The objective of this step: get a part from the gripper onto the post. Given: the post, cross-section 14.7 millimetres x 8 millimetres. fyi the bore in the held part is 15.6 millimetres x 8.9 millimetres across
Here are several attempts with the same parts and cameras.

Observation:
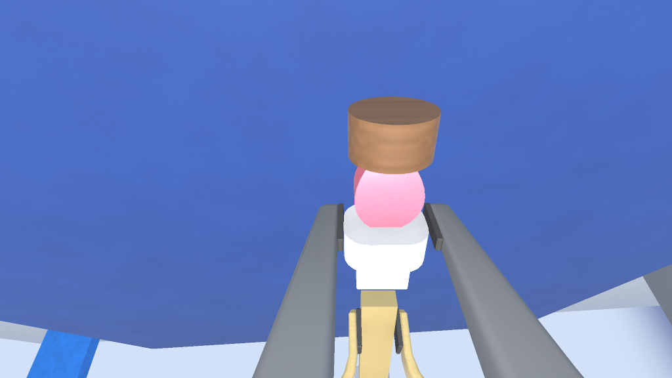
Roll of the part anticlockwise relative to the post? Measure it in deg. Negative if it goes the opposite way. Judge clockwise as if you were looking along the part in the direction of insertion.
0

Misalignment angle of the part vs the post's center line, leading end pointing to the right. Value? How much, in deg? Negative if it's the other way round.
0

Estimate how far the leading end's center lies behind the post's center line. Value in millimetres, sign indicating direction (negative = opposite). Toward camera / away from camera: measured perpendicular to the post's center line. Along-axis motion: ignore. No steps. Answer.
0.0
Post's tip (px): [378, 298]
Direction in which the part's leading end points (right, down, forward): [0.01, 0.83, 0.55]

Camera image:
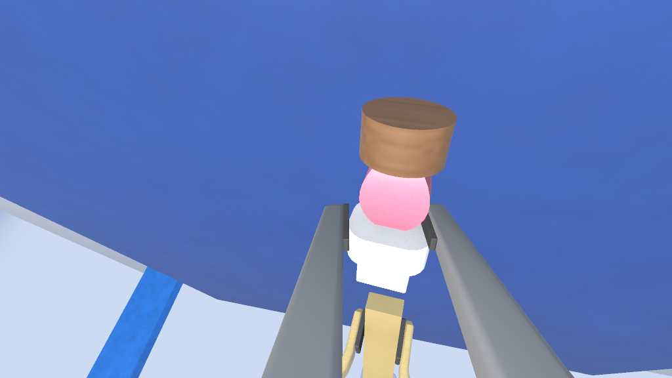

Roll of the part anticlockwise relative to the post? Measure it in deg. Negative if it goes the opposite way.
0

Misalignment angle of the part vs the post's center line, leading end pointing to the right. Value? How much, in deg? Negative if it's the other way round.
-3

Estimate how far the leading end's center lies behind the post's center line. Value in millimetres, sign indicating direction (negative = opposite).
4.5
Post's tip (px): [385, 304]
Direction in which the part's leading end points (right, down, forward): [-0.02, 0.81, 0.58]

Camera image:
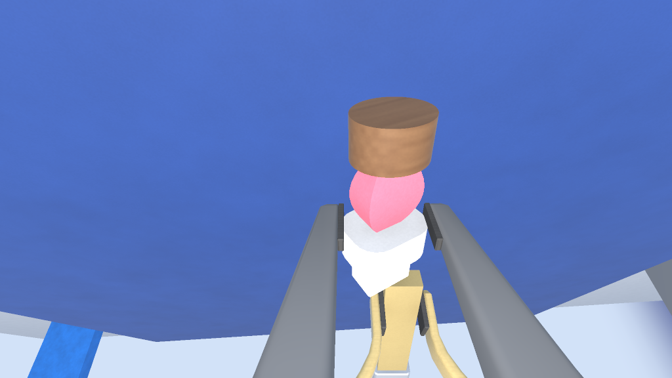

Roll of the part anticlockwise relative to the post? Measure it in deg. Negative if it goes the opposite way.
32

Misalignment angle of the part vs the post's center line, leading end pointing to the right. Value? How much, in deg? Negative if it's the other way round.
0

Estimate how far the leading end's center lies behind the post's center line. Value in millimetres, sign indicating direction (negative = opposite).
-2.2
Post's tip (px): [403, 278]
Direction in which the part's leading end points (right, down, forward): [0.02, 0.82, 0.57]
